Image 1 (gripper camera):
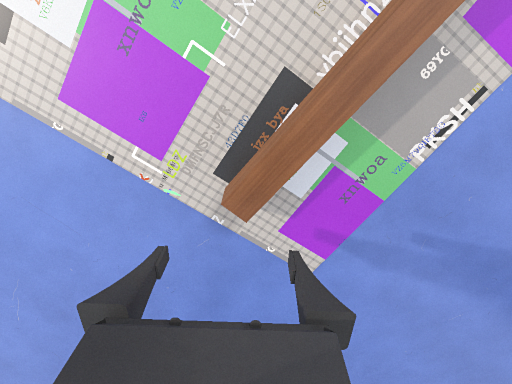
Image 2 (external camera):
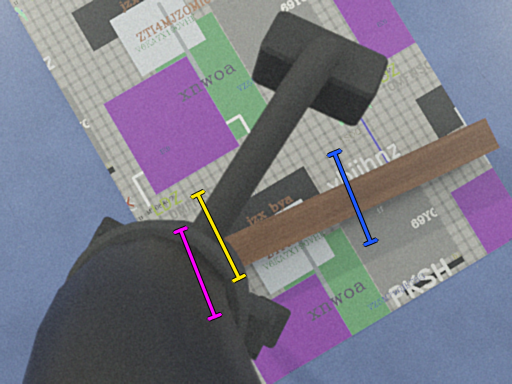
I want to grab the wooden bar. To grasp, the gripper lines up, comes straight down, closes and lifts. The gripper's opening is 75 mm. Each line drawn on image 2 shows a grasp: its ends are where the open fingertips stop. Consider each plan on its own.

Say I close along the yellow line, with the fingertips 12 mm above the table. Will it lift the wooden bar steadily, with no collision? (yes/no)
yes

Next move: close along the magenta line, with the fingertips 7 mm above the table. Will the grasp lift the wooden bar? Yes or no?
No
